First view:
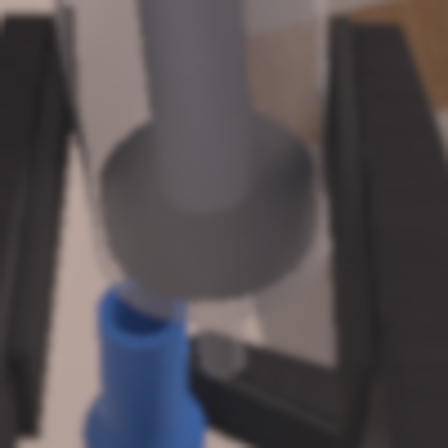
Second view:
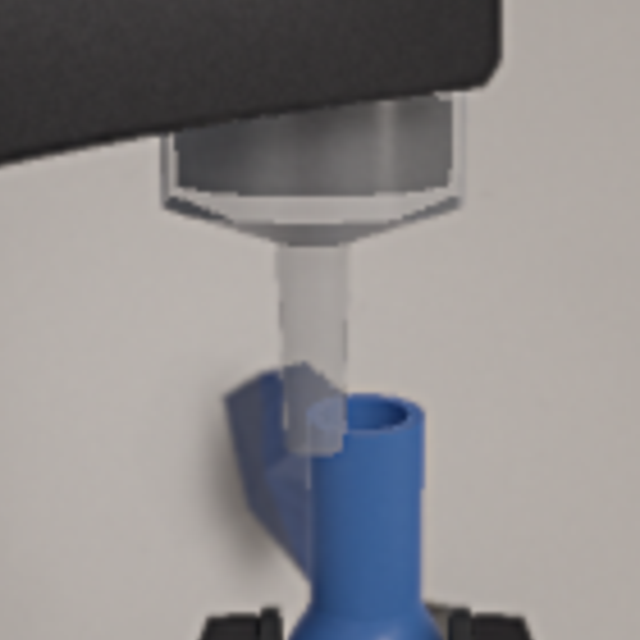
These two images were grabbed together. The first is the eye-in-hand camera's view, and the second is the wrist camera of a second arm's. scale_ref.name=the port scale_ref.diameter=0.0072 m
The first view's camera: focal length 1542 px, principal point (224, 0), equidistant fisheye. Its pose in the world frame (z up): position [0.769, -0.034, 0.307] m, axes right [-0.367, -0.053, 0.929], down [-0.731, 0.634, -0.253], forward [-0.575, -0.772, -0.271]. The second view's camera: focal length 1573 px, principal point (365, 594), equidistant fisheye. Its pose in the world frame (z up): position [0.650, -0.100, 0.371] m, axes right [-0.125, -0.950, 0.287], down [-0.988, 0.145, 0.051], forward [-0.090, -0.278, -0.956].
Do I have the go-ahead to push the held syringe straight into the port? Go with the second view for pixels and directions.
No. Tilt the held syringe's back end 6° to the near side, pivoting on its tip. Move the held syringe 4 mm right and 11 mm to the far side. Then push it straight in.
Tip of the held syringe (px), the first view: (223, 361)
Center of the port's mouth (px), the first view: (142, 311)
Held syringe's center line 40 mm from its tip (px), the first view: (195, 66)
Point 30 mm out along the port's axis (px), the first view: (140, 110)
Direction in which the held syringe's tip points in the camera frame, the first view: [0.06, 0.80, 0.60]
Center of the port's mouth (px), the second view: (365, 413)
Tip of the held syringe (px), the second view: (314, 447)
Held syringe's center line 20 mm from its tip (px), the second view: (313, 187)
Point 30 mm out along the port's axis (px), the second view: (365, 55)
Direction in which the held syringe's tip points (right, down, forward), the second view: [0.00, 0.93, 0.37]
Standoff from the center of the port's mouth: 1 mm
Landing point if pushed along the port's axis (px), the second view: (314, 464)
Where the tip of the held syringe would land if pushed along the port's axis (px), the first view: (223, 369)
